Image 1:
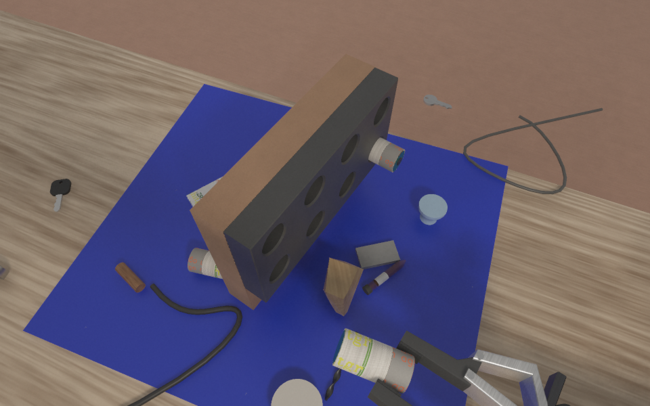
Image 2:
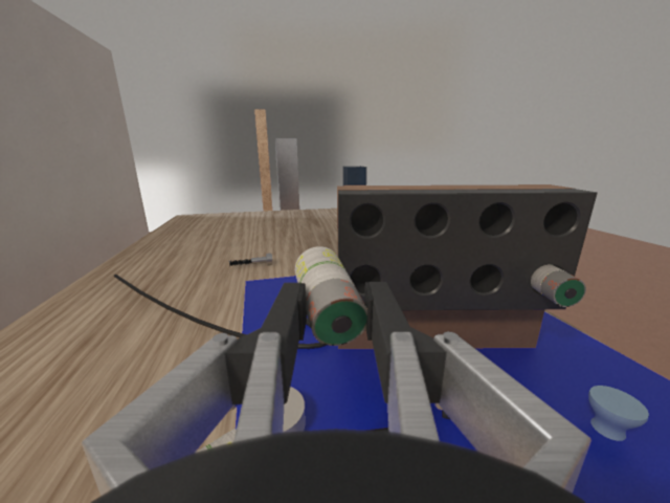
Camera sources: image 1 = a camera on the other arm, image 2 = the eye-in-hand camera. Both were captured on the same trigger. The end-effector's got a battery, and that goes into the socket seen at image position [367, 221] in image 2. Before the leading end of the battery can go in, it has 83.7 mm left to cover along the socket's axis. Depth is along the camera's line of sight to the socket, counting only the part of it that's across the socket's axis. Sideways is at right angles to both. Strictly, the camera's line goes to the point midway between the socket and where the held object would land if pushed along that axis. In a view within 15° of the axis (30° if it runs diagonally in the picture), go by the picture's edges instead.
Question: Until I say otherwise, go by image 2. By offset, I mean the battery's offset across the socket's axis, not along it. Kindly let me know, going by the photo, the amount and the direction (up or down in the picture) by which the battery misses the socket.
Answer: Down, 7.8 mm
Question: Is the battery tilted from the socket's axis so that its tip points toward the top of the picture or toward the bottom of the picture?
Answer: Up
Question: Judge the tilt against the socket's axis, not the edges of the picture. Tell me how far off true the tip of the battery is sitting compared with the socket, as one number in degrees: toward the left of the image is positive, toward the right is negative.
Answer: 15°
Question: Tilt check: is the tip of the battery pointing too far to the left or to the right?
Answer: left
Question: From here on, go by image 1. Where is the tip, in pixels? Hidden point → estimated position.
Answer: (338, 346)
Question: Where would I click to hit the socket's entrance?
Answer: (274, 239)
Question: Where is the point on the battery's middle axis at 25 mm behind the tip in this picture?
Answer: (373, 360)
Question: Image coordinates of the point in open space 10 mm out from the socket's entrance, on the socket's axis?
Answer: (285, 246)
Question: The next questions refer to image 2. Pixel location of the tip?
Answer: (317, 266)
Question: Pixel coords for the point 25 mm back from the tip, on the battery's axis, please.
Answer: (327, 291)
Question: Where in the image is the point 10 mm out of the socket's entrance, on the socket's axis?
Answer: (368, 223)
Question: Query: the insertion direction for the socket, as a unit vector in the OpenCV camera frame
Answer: [0.00, -0.32, 0.95]
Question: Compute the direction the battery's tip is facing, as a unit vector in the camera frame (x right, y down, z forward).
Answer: [-0.26, -0.45, 0.86]
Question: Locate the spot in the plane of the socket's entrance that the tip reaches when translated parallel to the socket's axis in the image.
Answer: (322, 230)
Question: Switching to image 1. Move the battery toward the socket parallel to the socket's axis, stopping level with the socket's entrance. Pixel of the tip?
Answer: (244, 281)
